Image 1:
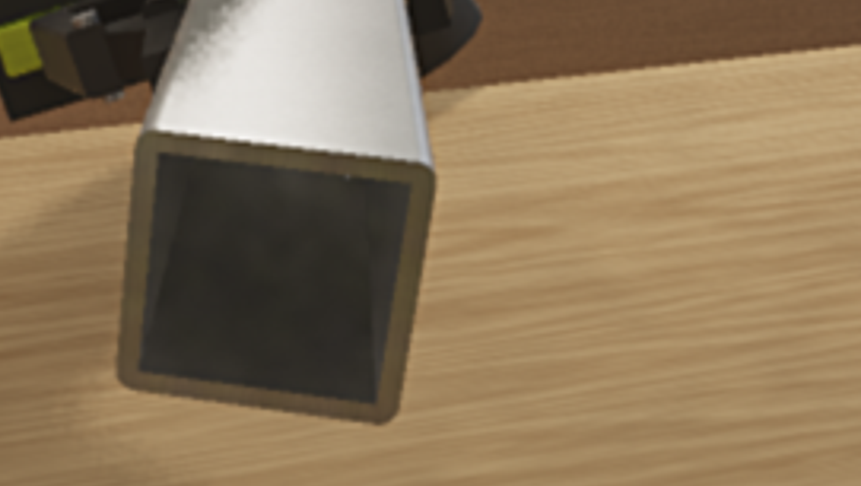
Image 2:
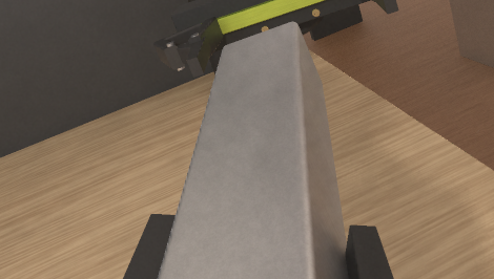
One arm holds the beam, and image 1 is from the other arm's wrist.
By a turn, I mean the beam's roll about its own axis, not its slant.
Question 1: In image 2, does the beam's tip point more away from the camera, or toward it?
Away
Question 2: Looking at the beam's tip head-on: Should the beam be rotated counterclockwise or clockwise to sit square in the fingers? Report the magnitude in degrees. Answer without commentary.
Counterclockwise, 24°
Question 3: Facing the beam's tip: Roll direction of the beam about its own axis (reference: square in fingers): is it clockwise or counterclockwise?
Clockwise
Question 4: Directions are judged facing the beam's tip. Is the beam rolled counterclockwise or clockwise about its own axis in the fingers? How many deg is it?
Clockwise, 24°
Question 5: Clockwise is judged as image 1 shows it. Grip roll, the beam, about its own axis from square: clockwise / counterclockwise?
Clockwise
